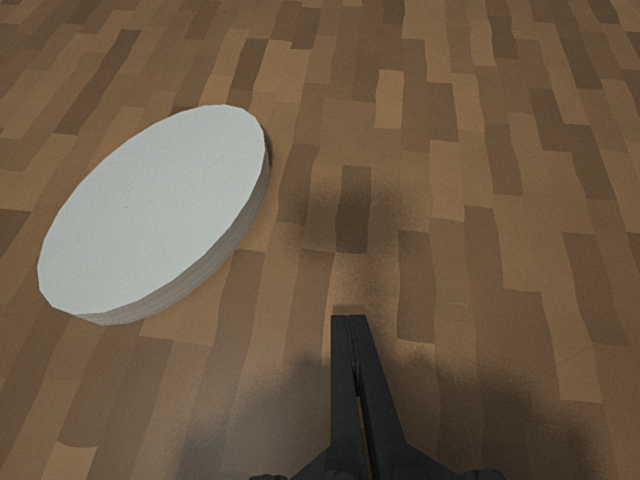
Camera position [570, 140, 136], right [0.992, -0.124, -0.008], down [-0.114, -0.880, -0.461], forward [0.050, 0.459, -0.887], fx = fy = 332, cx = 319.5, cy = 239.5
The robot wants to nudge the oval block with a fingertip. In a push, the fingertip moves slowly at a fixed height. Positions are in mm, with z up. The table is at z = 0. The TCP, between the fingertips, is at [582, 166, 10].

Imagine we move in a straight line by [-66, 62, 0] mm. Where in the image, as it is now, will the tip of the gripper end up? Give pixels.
[180, 210]

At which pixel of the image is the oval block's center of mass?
[170, 202]

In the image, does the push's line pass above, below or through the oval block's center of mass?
Through it

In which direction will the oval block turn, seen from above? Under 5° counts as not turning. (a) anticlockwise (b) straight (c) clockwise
b
